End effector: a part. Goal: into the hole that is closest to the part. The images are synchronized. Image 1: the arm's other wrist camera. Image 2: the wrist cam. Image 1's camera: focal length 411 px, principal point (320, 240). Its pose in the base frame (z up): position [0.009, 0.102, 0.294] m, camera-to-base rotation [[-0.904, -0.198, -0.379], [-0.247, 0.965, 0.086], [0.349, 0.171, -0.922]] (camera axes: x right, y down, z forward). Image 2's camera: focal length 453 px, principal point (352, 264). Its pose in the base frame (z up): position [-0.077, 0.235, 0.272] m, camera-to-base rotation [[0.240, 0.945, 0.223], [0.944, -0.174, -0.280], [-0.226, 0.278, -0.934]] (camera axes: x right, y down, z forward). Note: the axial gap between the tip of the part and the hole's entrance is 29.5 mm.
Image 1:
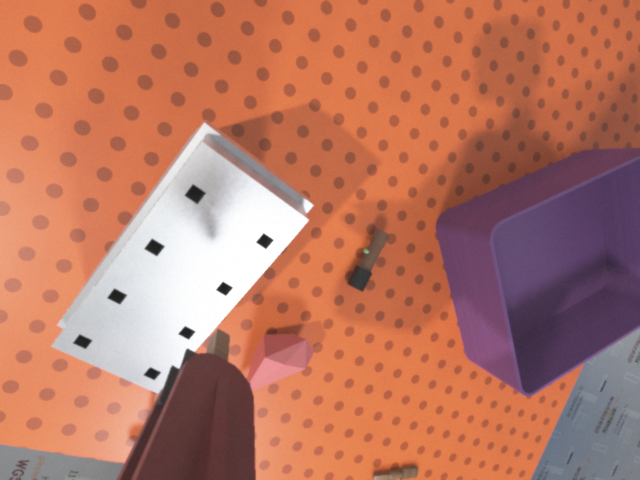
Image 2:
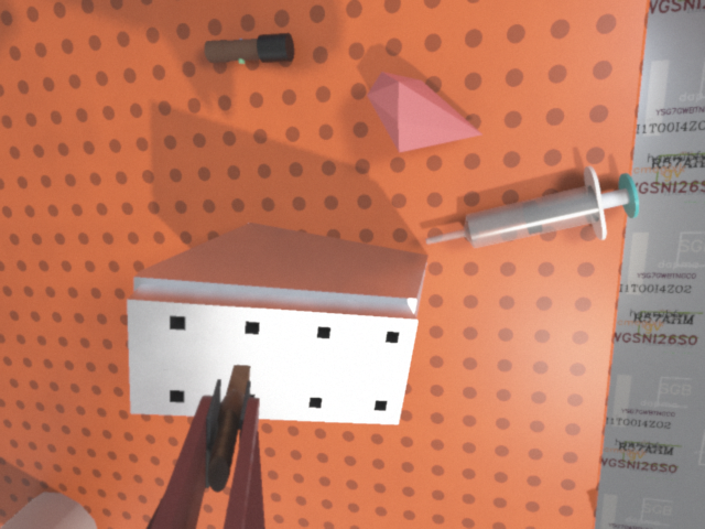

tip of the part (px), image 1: (219, 333)
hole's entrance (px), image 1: (224, 288)
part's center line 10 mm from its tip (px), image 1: (217, 352)
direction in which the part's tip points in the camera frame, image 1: [-0.15, -0.43, 0.89]
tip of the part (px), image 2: (242, 369)
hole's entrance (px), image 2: (252, 328)
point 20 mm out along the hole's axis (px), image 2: (246, 354)
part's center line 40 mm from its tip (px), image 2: (221, 459)
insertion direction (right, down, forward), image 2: [-0.10, -0.32, 0.94]
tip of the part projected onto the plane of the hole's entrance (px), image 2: (252, 327)
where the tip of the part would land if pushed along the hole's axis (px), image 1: (224, 289)
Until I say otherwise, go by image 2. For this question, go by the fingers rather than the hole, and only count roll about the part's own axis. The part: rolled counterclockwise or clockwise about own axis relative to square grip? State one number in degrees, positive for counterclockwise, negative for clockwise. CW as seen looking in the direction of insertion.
0
